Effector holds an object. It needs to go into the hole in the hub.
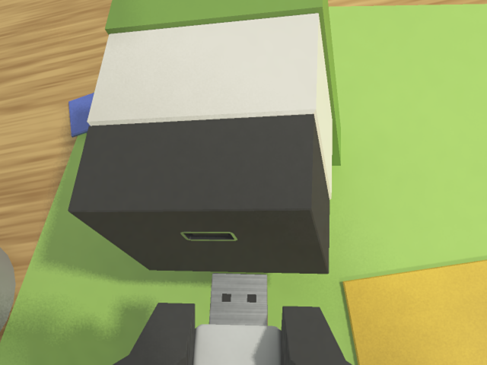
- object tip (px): (239, 277)
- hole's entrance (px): (208, 236)
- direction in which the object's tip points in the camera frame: [0.02, -0.81, 0.59]
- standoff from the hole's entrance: 14.1 mm
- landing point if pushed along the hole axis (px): (244, 218)
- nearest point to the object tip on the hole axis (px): (202, 290)
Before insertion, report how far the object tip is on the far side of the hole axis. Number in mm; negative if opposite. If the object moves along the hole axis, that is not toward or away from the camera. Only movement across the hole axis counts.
-15.6
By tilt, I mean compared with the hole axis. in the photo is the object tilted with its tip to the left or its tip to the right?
left
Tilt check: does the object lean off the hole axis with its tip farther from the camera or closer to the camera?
farther
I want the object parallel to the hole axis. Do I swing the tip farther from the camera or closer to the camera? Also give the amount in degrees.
11° closer
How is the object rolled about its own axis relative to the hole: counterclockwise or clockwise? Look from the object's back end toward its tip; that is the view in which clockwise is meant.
clockwise
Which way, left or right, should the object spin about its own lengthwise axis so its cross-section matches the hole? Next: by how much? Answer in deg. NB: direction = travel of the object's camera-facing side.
13° left
